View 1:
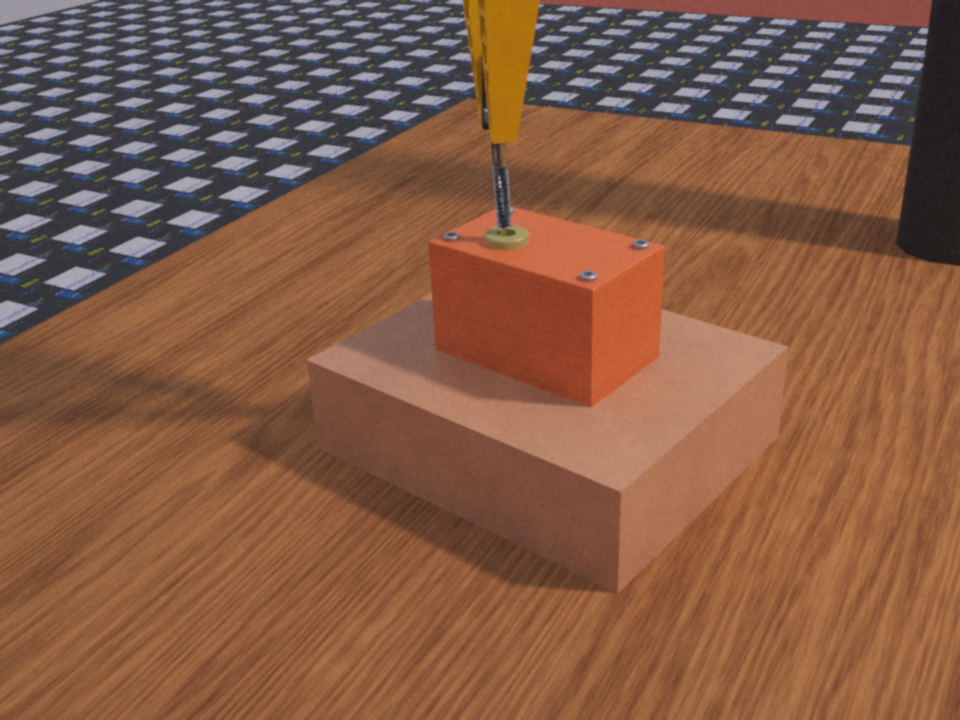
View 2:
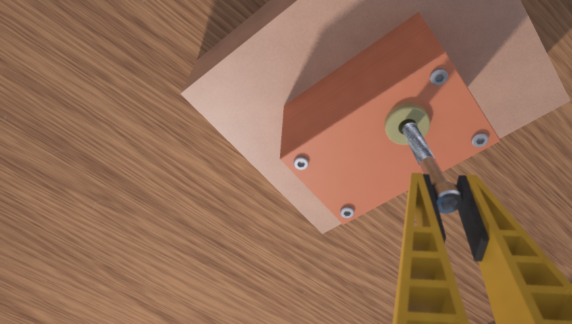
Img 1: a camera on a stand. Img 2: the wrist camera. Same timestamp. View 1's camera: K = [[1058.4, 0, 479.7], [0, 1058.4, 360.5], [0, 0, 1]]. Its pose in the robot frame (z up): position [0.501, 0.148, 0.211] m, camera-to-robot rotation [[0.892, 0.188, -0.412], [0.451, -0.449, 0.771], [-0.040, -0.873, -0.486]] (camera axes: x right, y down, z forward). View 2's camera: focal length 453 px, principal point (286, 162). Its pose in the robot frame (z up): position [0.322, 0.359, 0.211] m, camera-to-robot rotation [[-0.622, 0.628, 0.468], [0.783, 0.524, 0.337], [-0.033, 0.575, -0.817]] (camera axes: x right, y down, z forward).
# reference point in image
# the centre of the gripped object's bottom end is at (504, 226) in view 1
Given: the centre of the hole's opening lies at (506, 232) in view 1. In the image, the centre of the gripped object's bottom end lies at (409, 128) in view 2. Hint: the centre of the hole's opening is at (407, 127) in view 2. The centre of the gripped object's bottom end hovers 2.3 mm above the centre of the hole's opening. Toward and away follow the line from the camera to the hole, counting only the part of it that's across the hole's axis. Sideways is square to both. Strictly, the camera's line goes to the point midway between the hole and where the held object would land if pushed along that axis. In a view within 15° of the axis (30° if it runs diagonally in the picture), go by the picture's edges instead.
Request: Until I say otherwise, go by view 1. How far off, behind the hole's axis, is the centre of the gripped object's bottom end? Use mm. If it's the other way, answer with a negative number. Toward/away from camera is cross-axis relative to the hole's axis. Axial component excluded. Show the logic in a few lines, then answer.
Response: View 1: tip at (504, 226), hole at (506, 232)
View 2: tip at (409, 128), hole at (407, 127)
Let g be the gap along the axis, d the offset away from view 1's camera, and s the offset to the right in view 1
s ≈ -0.7 mm
In view 1 it looks 2.0 mm out along the axis: 0.93 g + 0.38 d = 2.0
In view 2 it looks 0.3 mm across the axis (right is positive): 0.8 d - 0.61 s = 0.3
Solving: g = 2.2 mm, d = -0.2 mm
Answer: -0.2
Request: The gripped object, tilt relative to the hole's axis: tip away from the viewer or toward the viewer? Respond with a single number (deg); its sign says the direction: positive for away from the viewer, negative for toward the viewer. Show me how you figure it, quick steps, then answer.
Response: Tip at (504, 226)
20 mm back along its center line: (500, 165)
If it were straight, that would be at (502, 167)
The difference has a component of 1.3 px away from the viewer
At about 1.04 px/mm, that's 1.3 / 1.04 = 1.2 mm
Its tail end leans asin(1.2 / 20) = 3° that way, so its tip points toward the viewer
Answer: -3
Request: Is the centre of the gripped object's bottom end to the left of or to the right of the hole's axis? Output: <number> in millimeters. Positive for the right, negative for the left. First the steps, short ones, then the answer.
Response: Tip at (504, 226), hole at (506, 232)
Gap along the axis ≈ 2.3 mm
Pushed straight in, it lands at (504, 233)
Its miss has a component of 2.1 px to the left
Scale that way ≈ 3.08 px/mm
Offset = 2.1 / 3.08 = 0.7 mm
Answer: -0.7
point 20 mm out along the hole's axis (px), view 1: (504, 173)
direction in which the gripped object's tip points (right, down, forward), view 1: [0.08, 0.90, 0.43]
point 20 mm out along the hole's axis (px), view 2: (420, 161)
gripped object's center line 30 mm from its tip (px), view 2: (438, 183)
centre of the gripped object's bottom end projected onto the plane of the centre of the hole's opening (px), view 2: (408, 125)
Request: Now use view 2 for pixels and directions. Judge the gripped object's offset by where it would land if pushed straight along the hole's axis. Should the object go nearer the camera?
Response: No
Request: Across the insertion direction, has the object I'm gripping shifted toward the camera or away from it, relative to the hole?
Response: It has shifted toward the camera.
